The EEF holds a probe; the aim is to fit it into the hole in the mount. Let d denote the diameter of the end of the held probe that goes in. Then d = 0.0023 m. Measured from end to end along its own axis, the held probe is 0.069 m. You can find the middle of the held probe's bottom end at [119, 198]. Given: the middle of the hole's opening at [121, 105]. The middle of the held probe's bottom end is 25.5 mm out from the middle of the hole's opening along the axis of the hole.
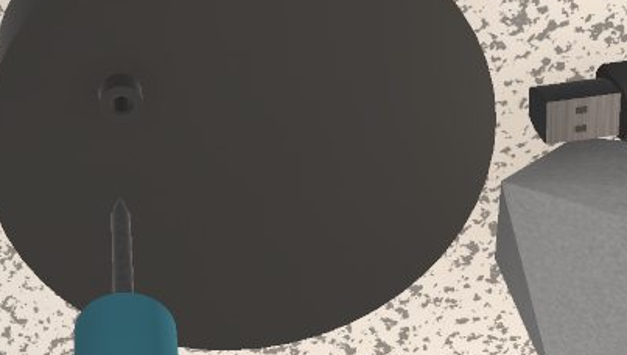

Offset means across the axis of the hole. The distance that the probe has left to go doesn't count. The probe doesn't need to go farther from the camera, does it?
Yes, it does.
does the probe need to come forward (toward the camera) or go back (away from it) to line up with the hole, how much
back, 1.3 mm
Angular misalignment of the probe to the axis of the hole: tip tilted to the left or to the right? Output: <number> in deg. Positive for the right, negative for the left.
1
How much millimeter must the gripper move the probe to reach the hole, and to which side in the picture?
1.0 mm to the right
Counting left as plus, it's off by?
1.0 mm
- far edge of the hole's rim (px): [121, 113]
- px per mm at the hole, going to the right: 6.8
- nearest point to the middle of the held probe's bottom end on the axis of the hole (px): [128, 206]
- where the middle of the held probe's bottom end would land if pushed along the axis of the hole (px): [113, 97]
